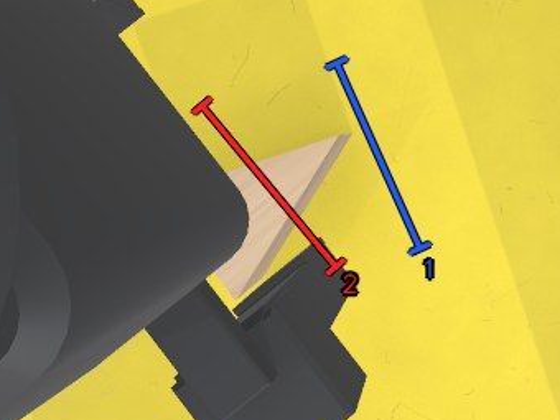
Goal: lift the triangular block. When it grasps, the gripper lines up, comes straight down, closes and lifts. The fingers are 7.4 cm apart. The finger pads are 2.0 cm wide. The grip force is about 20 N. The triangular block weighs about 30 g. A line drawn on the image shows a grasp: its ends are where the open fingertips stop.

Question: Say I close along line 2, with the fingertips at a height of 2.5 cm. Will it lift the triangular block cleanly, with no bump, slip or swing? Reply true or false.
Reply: true
